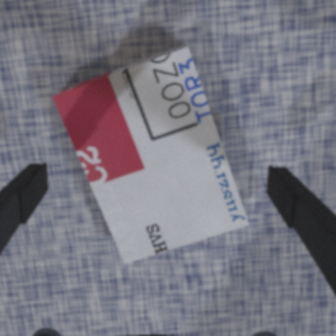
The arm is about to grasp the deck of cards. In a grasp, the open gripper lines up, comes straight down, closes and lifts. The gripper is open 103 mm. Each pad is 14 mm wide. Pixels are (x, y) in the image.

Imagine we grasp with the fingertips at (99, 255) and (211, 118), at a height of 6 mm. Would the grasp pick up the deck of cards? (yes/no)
no
